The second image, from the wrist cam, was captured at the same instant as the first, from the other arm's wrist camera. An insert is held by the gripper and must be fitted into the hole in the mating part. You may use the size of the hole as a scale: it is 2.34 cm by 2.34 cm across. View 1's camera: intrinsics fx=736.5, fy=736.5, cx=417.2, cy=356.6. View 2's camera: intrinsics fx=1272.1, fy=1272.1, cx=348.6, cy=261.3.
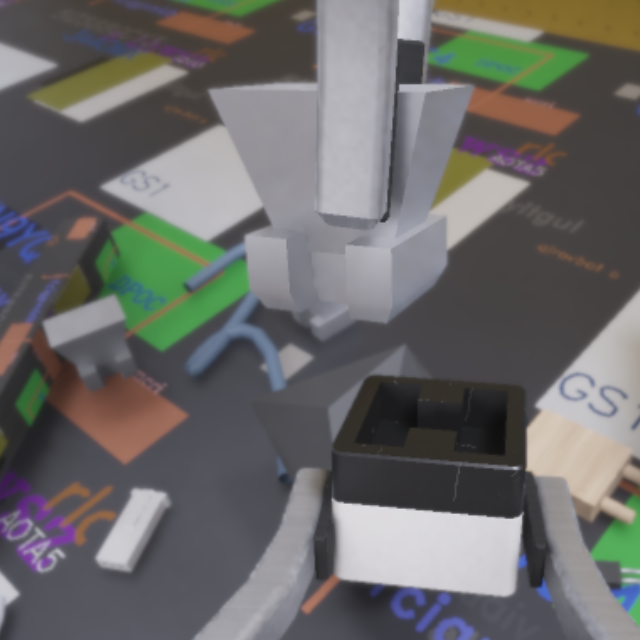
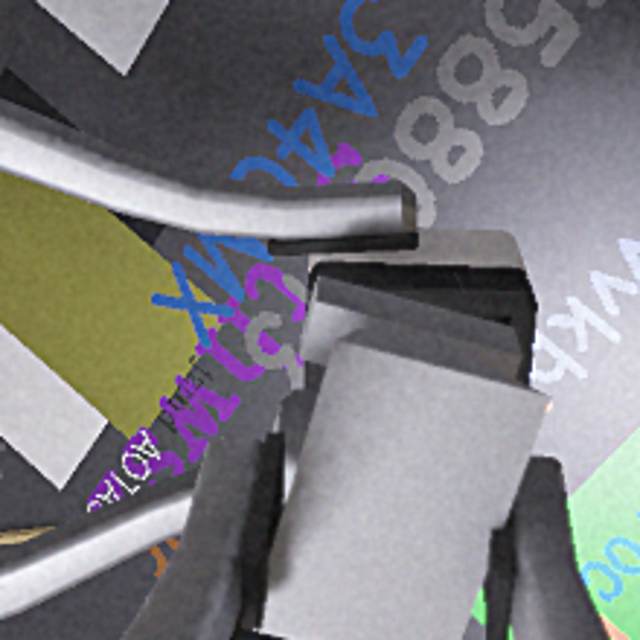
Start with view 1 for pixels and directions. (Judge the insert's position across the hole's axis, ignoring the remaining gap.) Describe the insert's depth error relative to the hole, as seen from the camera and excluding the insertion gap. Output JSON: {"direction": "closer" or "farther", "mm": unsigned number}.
{"direction": "closer", "mm": 3.1}
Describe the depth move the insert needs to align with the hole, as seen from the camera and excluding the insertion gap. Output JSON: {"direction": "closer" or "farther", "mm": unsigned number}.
{"direction": "farther", "mm": 3.1}
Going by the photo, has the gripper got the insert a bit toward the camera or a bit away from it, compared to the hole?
A bit toward the camera, 3.1 mm.
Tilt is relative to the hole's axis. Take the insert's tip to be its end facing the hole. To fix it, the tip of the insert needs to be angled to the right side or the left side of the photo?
It needs to be angled to the left side.
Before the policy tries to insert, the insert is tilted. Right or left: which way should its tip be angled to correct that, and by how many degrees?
Left, 2 degrees
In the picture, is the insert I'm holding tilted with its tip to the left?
No
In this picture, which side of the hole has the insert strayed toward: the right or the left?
It has strayed toward the left.
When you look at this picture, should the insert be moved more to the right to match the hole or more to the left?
right
